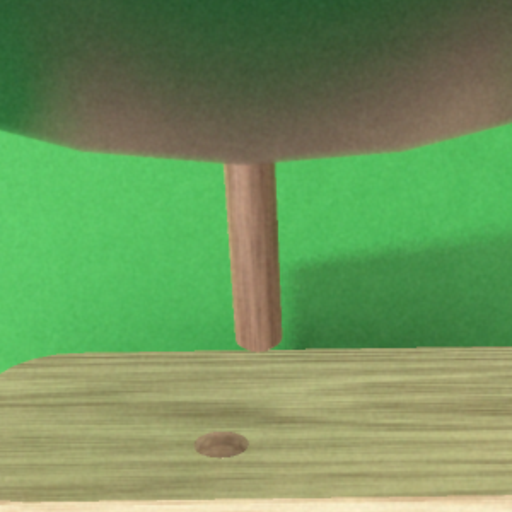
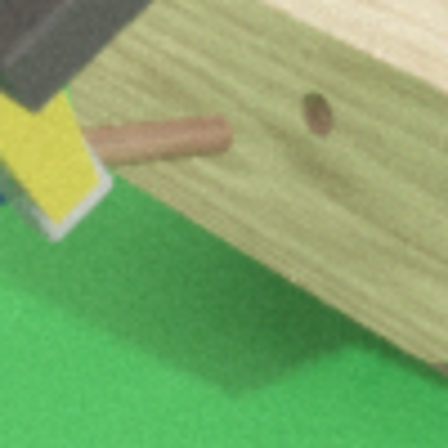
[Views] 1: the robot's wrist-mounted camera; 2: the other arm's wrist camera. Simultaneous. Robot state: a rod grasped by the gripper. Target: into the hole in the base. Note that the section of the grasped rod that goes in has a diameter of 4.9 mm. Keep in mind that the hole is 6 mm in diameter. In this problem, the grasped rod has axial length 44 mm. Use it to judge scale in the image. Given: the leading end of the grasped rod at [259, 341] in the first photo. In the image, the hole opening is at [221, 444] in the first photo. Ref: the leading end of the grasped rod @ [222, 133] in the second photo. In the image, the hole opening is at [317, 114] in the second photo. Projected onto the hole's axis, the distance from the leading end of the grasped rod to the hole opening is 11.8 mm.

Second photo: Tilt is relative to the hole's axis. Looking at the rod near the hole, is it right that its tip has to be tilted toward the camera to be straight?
Yes
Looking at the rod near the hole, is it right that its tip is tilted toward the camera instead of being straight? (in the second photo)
No
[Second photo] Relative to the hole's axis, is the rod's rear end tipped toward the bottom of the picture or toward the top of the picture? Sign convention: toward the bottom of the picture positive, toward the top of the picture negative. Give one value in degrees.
-10
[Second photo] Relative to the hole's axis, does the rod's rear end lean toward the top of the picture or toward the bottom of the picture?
Up
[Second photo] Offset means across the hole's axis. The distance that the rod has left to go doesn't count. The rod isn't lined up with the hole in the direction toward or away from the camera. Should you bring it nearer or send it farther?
Nearer
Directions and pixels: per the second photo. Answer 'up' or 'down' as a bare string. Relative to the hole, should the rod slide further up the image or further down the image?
down
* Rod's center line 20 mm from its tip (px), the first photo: [249, 171]
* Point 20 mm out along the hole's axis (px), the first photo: [216, 270]
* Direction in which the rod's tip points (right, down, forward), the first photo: [0.05, 0.83, 0.56]
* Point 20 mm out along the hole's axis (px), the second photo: [191, 160]
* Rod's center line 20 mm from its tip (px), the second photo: [95, 148]
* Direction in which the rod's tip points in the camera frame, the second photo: [0.69, -0.11, 0.71]
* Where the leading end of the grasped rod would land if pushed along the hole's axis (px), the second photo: [294, 107]
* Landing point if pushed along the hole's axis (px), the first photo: [260, 440]
